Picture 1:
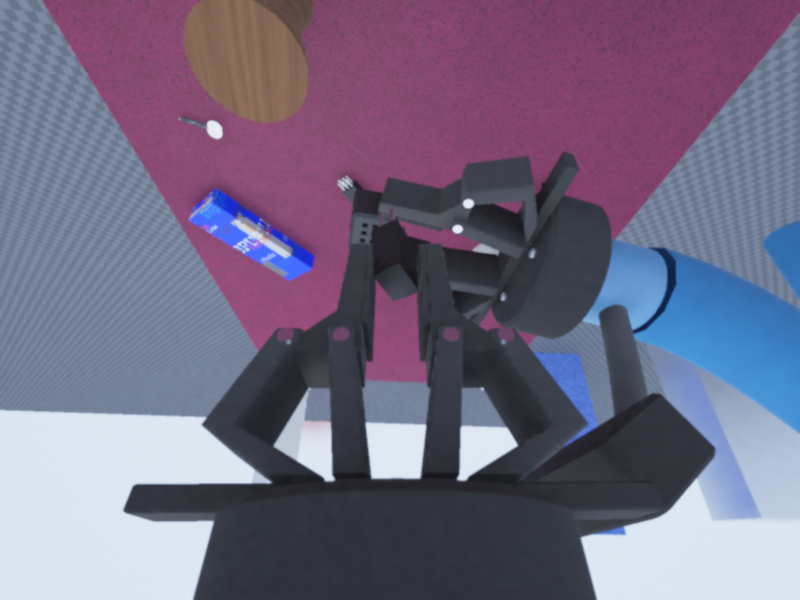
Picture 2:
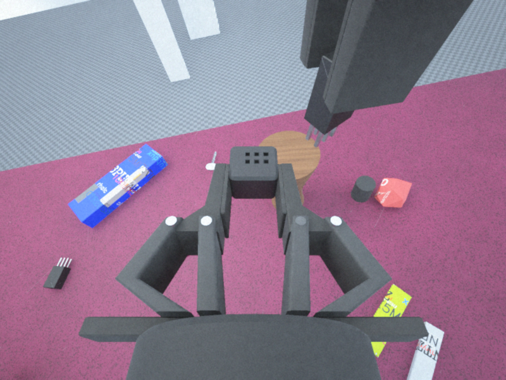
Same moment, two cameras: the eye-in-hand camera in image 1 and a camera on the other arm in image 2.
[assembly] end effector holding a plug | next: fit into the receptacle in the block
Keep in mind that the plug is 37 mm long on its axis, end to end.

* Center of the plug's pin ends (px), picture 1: [392, 221]
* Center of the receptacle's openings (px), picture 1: [368, 234]
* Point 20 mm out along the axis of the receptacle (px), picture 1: [367, 261]
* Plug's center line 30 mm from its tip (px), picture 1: [395, 270]
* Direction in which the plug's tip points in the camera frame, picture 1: [-0.06, -0.75, 0.66]
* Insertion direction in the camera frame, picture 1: [-0.03, -0.77, 0.64]
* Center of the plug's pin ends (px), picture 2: [319, 137]
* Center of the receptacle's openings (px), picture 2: [256, 157]
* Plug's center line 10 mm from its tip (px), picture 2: [326, 120]
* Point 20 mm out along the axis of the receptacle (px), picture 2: [257, 130]
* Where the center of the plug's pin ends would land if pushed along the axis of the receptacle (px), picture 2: [309, 167]
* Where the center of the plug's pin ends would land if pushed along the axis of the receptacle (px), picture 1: [391, 190]
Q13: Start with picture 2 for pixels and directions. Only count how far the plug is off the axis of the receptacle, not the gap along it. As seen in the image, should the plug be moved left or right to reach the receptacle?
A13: Left
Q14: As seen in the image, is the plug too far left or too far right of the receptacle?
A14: Too far right
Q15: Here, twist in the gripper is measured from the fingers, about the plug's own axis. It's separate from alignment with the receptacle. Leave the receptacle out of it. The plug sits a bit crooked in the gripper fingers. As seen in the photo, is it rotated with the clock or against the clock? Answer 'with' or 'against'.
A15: against
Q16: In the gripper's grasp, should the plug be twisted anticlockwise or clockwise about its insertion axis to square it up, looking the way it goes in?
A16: Clockwise
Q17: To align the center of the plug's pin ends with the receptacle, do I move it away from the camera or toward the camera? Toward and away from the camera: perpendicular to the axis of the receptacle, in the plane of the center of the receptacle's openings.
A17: Away
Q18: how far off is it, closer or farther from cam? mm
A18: closer, 0.9 mm
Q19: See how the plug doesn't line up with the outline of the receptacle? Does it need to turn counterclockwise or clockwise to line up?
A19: clockwise
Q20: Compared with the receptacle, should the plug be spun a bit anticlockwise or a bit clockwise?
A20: clockwise
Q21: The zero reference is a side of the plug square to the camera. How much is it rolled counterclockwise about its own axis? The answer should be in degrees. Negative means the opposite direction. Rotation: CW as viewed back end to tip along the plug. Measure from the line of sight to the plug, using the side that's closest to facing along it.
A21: -27
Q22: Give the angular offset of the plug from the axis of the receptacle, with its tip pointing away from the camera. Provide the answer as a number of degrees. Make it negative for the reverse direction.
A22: 1
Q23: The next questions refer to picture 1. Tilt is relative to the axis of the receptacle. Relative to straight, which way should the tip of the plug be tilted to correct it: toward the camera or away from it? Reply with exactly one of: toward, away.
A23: toward
